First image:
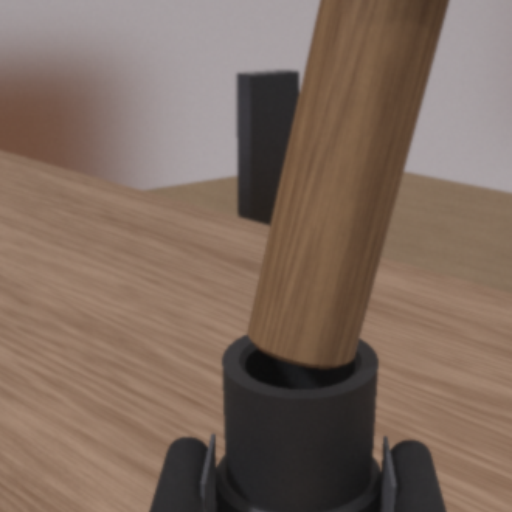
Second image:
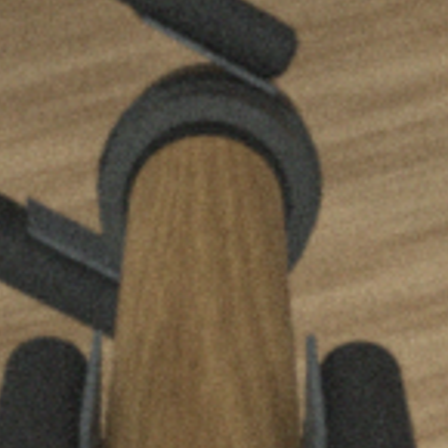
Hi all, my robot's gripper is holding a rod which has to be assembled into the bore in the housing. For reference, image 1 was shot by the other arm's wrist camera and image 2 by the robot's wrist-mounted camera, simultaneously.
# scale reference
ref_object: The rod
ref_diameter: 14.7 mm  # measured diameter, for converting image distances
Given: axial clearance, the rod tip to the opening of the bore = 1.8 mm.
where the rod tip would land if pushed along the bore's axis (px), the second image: (206, 204)
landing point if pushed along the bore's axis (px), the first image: (299, 359)
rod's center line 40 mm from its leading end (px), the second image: (203, 388)
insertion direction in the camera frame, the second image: [0.00, -0.13, 0.99]
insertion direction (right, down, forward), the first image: [-0.01, 0.86, 0.51]
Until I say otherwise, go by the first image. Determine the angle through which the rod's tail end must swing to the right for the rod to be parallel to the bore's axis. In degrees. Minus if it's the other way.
-12
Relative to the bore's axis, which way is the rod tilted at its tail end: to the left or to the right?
right
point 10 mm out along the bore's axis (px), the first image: (301, 291)
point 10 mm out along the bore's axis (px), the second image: (204, 217)
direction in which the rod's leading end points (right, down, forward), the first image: [-0.22, 0.89, 0.39]
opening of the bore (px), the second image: (206, 205)
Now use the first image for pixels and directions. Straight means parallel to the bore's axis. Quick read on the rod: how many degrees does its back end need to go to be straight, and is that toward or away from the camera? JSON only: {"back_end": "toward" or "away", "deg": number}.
{"back_end": "toward", "deg": 8}
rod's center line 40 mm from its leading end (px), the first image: (375, 37)
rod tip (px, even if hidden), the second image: (206, 206)
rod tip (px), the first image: (299, 347)
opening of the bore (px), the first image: (300, 359)
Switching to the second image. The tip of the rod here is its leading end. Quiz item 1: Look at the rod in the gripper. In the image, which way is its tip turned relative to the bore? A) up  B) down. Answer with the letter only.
A
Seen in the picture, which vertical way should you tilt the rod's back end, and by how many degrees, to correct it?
Up, 14°
